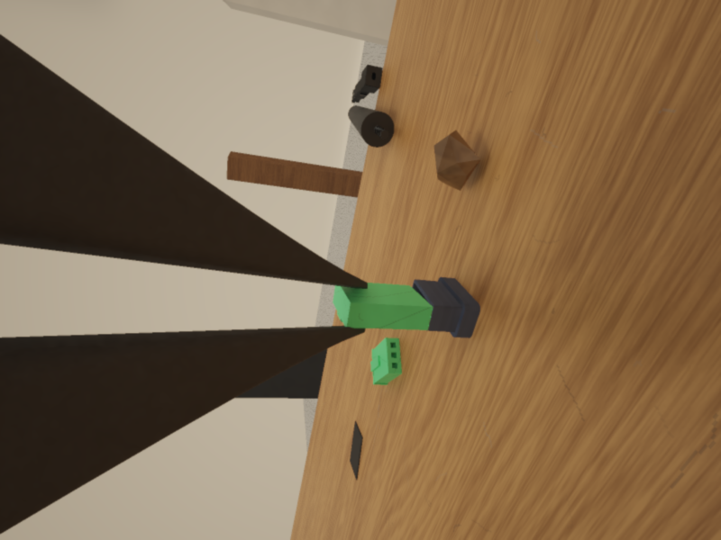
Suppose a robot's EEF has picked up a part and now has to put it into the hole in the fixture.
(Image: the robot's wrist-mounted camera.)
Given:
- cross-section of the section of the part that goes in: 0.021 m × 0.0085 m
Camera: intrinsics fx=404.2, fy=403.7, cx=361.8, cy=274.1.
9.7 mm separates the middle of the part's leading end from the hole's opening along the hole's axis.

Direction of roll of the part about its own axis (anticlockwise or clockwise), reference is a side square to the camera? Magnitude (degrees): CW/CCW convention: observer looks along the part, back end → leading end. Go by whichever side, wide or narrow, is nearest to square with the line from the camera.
clockwise, 21.4 deg

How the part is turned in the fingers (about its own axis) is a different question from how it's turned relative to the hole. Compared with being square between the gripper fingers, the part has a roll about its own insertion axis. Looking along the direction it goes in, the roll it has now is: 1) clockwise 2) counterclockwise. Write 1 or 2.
1

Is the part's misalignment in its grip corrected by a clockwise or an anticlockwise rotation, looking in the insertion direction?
Anticlockwise

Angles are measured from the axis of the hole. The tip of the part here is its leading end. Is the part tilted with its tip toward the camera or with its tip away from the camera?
It's tilted 2.2° with its tip away from the camera.

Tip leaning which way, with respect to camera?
Away from the camera.

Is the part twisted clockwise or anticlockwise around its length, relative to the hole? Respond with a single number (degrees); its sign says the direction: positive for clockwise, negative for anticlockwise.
-6.8

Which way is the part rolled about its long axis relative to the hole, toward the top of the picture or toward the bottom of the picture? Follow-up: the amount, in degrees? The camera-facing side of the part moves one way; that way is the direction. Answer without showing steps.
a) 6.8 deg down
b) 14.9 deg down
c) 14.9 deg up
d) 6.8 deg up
d

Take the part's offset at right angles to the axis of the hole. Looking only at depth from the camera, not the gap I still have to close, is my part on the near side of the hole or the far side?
It's on the near side.

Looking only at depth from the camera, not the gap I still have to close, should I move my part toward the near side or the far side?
Toward the far side.
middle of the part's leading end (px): (418, 306)
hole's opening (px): (419, 303)
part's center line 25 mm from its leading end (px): (351, 303)
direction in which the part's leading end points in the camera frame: [0.95, 0.07, 0.29]
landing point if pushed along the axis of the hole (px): (443, 308)
